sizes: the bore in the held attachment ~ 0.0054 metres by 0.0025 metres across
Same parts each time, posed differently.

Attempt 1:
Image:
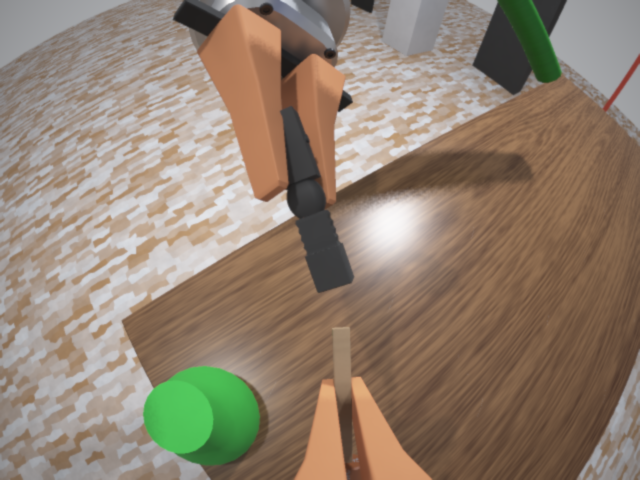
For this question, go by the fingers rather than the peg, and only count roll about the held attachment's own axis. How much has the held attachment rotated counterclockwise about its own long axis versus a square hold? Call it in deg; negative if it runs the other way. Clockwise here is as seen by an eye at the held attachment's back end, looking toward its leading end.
26.9
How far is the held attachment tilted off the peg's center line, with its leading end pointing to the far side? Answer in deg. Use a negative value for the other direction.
6.1
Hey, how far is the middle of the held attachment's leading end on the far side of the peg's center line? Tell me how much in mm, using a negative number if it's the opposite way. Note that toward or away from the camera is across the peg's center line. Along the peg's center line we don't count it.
-1.0
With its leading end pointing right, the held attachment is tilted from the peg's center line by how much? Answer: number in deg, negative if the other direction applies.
16.6
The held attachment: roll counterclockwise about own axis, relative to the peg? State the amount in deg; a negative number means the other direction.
-15.1
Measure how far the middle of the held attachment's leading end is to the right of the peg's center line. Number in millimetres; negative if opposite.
-0.7

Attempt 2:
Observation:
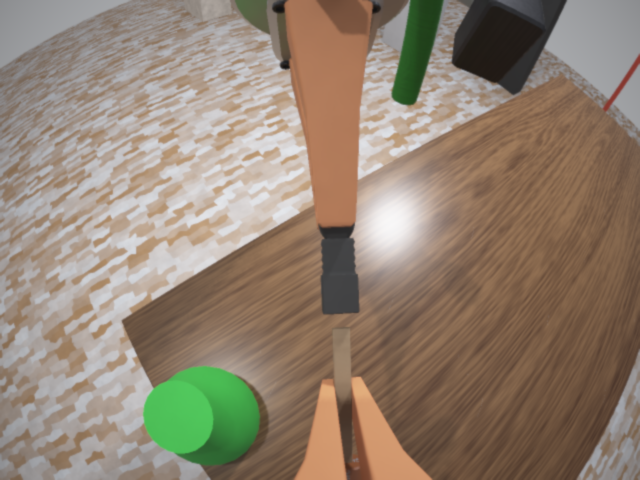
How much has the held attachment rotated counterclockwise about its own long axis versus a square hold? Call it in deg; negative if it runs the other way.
0.0
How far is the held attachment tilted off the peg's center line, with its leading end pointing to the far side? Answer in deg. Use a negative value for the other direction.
0.0
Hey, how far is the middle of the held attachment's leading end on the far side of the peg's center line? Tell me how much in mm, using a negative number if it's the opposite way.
0.0
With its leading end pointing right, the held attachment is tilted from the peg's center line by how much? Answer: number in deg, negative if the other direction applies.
0.0
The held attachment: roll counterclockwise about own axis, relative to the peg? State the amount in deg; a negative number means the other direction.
0.0
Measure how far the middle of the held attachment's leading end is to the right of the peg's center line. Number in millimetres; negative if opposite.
0.0
